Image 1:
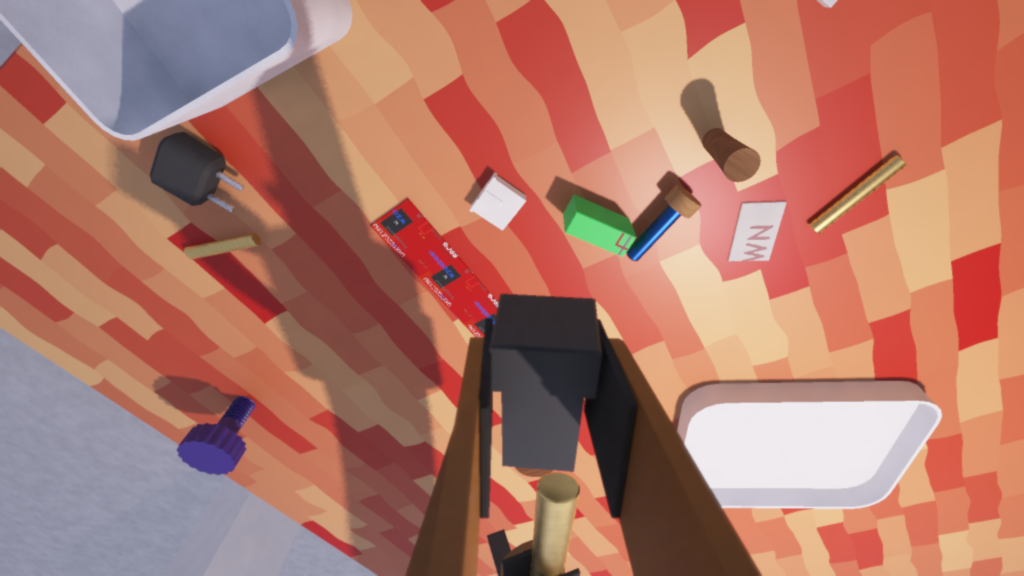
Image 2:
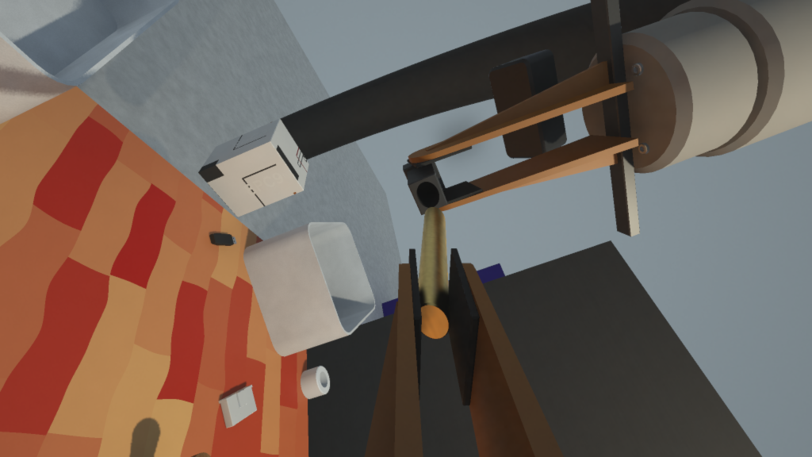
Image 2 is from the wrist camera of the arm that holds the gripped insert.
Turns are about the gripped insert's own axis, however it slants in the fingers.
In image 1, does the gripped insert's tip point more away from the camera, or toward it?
toward

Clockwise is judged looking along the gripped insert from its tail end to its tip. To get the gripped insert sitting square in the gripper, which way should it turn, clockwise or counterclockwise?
clockwise

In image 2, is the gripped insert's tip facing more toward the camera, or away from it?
away
